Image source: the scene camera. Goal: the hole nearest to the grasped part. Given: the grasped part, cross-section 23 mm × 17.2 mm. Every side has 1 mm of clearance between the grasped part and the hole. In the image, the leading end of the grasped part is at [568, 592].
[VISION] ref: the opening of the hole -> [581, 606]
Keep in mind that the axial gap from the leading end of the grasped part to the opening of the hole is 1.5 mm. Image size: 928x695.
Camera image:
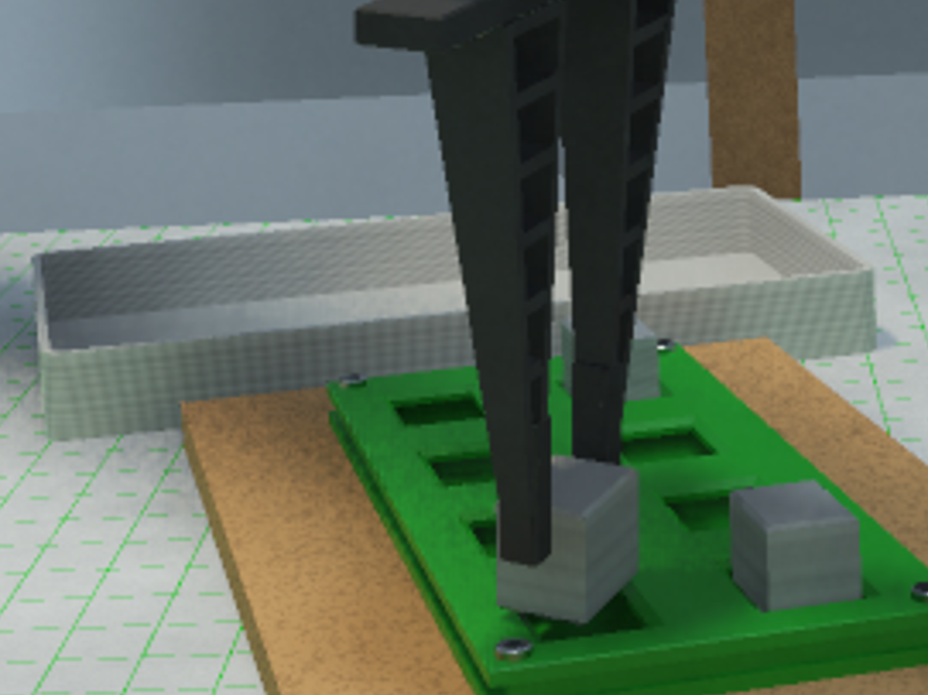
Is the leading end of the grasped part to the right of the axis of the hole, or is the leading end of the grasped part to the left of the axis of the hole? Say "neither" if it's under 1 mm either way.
Left
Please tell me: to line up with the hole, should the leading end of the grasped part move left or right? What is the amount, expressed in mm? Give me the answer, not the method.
Right, 2.2 mm
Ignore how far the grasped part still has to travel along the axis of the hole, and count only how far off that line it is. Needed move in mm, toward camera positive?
3.3 mm
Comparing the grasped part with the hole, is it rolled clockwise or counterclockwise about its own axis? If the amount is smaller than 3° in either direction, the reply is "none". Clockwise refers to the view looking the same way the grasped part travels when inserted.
Clockwise
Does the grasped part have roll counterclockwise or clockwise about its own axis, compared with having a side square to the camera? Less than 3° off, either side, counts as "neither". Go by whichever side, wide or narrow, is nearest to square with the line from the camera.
Clockwise
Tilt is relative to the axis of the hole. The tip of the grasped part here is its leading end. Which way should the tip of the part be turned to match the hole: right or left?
Right
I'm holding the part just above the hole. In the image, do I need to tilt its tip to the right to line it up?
Yes
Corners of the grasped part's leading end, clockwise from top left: [503, 609], [555, 562], [632, 577], [582, 625]
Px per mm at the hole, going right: 5.6
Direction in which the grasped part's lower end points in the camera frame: [0.00, 0.98, 0.21]
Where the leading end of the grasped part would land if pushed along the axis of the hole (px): [569, 600]
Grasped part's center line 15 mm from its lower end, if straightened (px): [564, 511]
